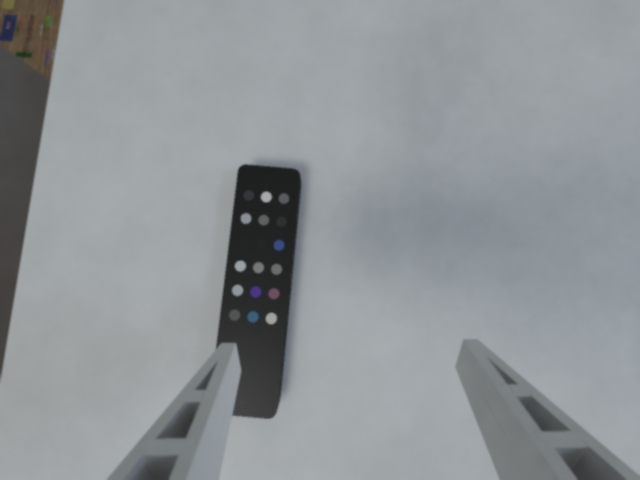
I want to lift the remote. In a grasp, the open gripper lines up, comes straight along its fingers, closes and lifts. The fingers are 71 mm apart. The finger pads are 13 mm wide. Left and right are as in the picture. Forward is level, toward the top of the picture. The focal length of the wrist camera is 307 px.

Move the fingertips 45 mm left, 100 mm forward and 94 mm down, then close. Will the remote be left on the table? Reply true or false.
true

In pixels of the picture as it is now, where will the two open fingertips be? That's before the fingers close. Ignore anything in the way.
(210, 162) and (317, 161)

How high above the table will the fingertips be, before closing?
25 mm

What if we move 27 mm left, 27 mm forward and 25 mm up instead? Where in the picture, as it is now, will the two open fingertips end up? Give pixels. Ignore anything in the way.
(106, 273) and (390, 270)

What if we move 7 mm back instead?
(238, 379) and (460, 375)
